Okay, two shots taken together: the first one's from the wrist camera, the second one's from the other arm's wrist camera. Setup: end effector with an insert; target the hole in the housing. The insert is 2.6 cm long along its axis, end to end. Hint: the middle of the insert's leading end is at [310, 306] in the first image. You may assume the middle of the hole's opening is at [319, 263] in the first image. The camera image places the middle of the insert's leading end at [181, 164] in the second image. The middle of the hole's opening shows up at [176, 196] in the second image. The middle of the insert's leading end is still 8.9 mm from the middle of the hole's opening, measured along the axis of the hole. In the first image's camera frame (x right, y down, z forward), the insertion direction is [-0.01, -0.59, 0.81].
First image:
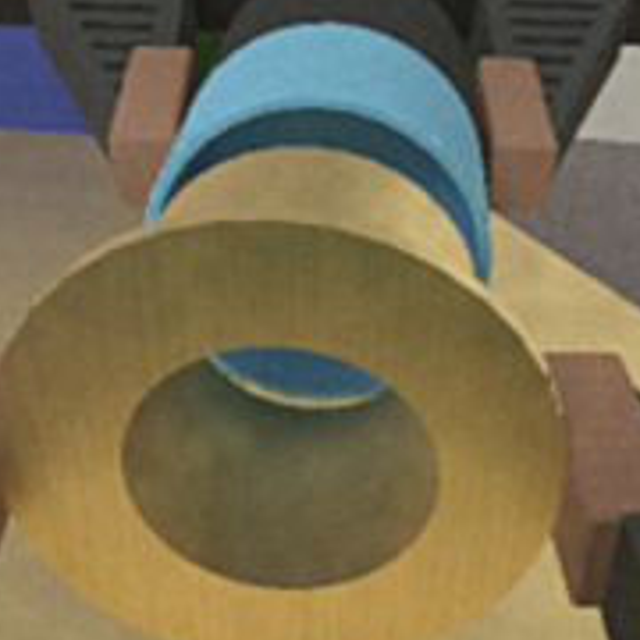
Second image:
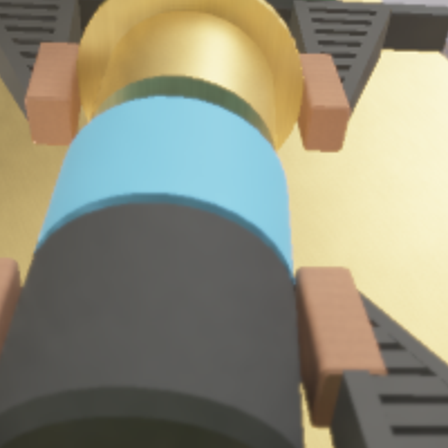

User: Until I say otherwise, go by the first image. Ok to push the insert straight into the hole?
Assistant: Yes. It's lined up and straight, so slide it straight in.
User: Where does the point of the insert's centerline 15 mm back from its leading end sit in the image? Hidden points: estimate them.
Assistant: [295, 396]
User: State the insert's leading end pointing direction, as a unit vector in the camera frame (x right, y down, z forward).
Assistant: [-0.01, -0.59, 0.81]
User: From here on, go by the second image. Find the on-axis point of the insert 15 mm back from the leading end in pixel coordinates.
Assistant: [187, 116]
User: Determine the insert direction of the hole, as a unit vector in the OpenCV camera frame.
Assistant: [0.00, 0.73, -0.68]
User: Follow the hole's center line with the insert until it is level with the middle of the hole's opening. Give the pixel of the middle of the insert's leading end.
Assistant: [177, 196]
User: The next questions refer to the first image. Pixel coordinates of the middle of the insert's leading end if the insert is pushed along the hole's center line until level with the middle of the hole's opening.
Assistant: [317, 262]
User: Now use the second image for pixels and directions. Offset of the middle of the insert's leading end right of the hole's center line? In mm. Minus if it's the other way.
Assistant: 0.2
